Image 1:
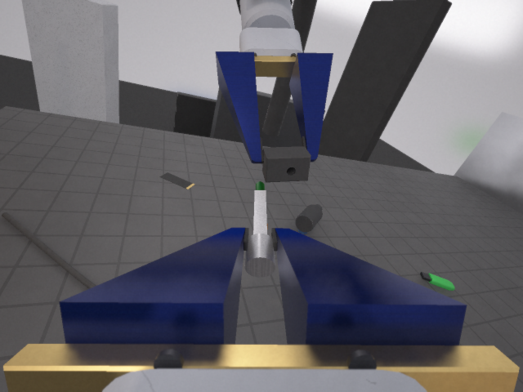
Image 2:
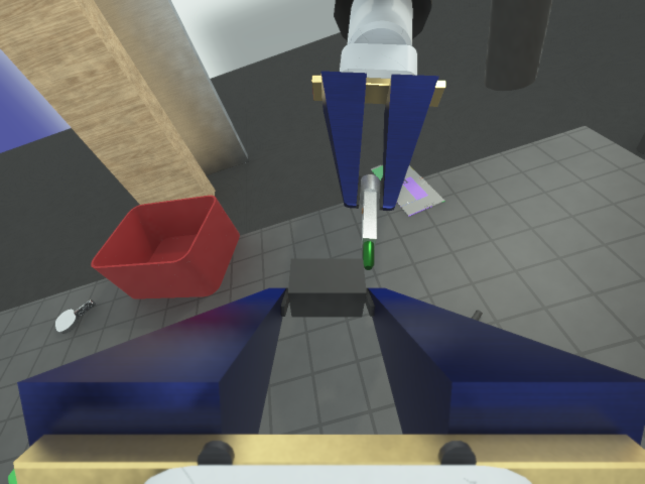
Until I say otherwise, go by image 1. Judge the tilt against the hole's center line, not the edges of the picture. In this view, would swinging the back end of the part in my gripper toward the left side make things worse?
Yes
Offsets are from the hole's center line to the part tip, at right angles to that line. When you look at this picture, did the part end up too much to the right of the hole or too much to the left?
left
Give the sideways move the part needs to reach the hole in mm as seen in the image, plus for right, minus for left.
+23.8 mm
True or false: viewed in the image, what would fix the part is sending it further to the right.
True
